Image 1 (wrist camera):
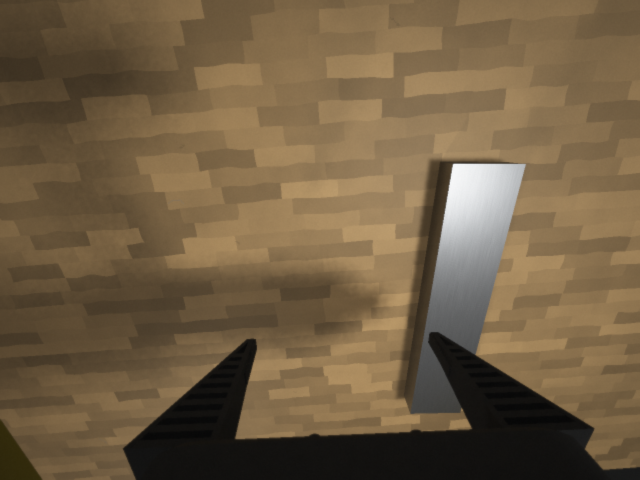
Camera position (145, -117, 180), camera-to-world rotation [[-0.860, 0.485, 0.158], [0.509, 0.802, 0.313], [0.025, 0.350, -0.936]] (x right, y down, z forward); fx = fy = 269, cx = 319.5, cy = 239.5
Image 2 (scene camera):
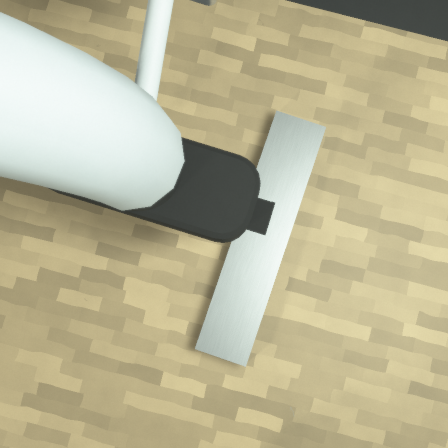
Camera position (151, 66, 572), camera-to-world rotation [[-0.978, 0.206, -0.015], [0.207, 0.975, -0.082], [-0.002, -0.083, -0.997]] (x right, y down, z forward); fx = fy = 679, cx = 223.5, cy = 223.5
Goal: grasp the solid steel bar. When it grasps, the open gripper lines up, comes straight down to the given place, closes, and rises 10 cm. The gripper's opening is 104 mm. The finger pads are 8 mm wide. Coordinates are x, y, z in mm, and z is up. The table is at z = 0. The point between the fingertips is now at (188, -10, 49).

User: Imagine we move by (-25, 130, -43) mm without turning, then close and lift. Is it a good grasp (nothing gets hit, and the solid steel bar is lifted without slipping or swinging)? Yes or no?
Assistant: No

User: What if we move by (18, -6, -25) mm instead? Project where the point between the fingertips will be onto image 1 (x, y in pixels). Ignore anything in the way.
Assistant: (312, 319)

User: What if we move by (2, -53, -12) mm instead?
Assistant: (294, 264)
